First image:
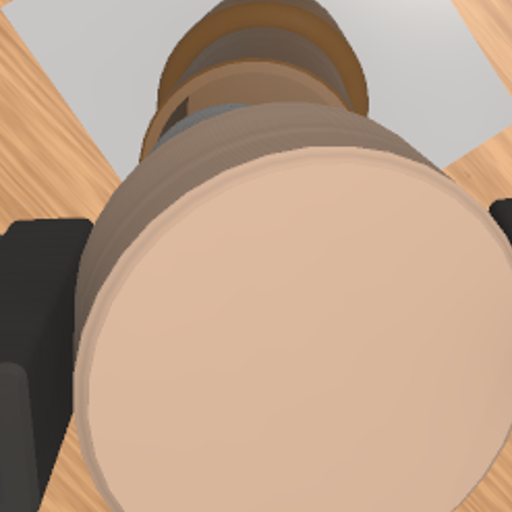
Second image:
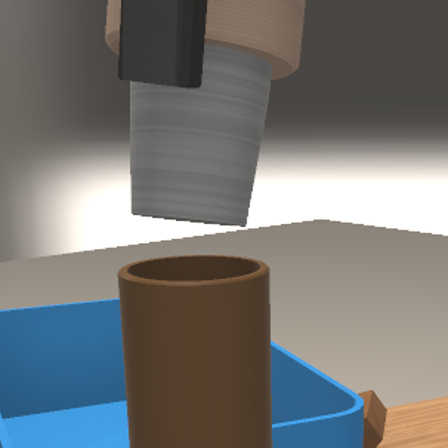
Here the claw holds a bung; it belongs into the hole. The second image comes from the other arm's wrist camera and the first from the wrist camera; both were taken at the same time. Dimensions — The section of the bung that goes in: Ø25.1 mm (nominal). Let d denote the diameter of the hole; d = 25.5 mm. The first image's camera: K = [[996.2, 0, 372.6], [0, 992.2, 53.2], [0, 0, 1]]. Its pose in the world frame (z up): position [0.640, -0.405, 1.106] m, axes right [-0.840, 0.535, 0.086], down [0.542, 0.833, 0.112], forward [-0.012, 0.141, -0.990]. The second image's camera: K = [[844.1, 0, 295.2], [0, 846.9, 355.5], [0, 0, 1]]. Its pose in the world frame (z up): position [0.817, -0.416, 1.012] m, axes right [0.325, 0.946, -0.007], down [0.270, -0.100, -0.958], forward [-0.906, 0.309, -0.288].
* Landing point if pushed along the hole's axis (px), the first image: [235, 173]

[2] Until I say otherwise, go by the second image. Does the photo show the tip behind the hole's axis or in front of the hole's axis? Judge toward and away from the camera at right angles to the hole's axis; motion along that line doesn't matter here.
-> In front

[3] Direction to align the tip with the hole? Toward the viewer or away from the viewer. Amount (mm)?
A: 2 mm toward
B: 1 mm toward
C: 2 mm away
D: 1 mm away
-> C
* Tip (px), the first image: [231, 192]
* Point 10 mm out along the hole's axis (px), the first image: [252, 191]

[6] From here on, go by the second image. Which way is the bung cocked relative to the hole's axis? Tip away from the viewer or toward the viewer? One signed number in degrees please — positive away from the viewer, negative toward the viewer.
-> -9

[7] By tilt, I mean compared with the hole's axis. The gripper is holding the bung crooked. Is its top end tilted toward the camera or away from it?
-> away
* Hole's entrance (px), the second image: [194, 267]
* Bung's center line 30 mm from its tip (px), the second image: [203, 54]
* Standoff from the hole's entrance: 9 mm
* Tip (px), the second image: [189, 220]
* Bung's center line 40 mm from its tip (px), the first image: [305, 345]
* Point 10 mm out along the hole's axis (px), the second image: [192, 215]
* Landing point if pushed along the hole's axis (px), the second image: [191, 270]
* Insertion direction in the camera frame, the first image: [-0.09, -0.11, 0.99]
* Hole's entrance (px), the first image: [254, 171]
